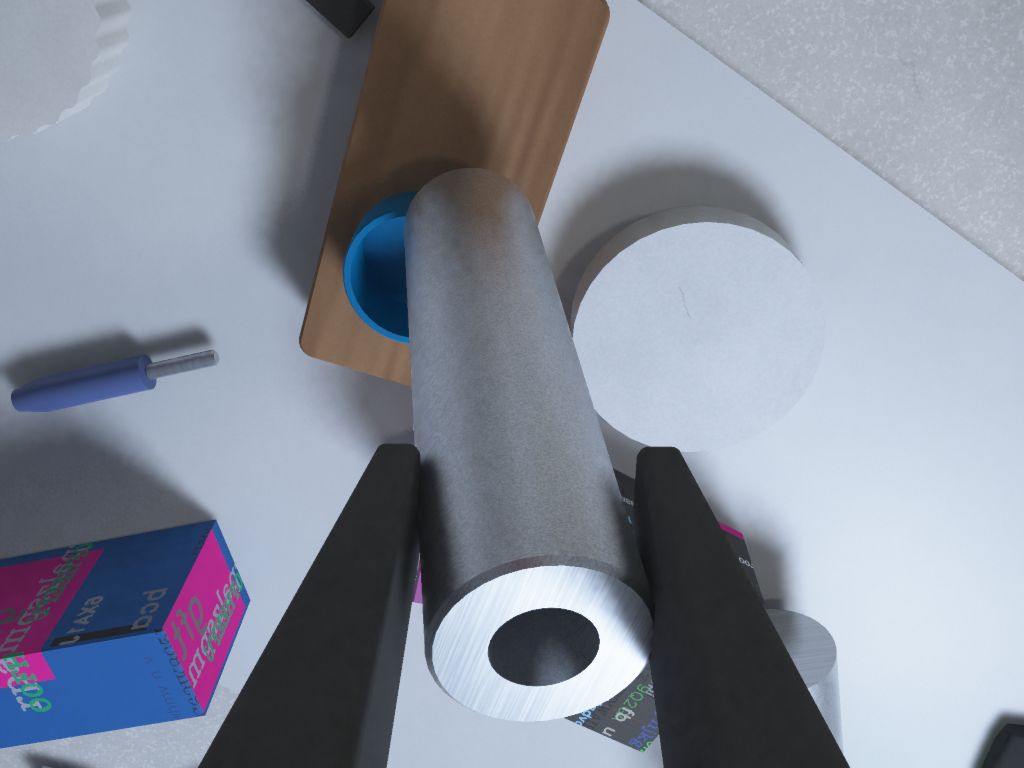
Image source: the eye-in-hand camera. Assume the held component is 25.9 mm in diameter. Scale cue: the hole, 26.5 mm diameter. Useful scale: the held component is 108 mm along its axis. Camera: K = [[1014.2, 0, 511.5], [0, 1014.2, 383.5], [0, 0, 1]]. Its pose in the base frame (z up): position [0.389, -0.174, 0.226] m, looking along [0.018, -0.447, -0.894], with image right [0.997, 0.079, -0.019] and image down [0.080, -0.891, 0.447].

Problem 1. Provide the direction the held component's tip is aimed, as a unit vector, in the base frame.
[-0.14, 0.11, -0.98]

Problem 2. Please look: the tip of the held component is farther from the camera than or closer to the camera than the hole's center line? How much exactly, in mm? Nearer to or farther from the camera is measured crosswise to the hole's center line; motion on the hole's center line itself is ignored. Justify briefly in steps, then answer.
Tip at (470, 230), hole at (415, 278)
Gap along the axis ≈ 2.4 mm
Pushed straight in, it lands at (470, 226)
Its miss has a component of 64.3 px closer to the camera
Scale that way ≈ 4.69 px/mm
Offset = 64.3 / 4.69 = 13.7 mm
Final answer: Closer, 13.7 mm

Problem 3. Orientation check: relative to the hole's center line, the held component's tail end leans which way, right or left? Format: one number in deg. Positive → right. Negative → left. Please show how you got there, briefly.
Tip at (470, 230)
50 mm back along its center line: (494, 365)
If it were straight, that would be at (451, 332)
The difference has a component of 50.0 px right
At about 6.47 px/mm, that's 50.0 / 6.47 = 7.7 mm
Its tail end leans asin(7.7 / 50) = 9° that way, so its tip points left
Final answer: 9

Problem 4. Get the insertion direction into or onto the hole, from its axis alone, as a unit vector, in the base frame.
[0.00, 0.00, -1.00]

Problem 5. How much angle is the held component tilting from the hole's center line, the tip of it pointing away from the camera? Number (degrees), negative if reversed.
-5

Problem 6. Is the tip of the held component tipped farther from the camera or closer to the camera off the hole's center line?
Closer
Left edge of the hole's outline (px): (351, 262)
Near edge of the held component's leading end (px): (486, 169)
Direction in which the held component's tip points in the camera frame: [-0.11, -0.55, 0.83]
